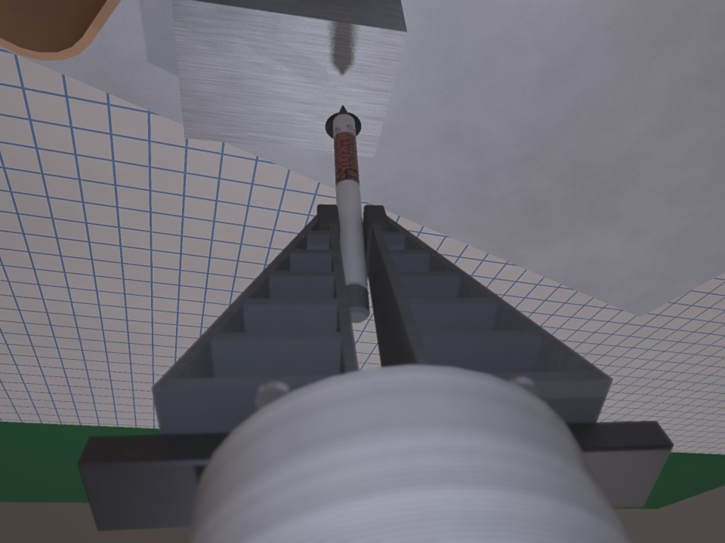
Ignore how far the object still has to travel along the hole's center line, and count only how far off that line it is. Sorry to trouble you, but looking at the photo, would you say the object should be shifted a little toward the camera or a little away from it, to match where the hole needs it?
away
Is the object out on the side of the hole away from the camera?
No
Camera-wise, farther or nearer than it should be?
Nearer
